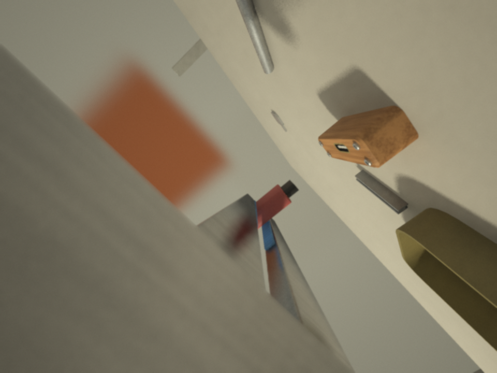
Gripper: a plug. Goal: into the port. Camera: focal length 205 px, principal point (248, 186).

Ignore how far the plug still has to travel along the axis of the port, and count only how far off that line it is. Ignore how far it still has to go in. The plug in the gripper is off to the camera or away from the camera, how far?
To the camera, 4 mm.

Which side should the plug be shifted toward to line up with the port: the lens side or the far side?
the far side
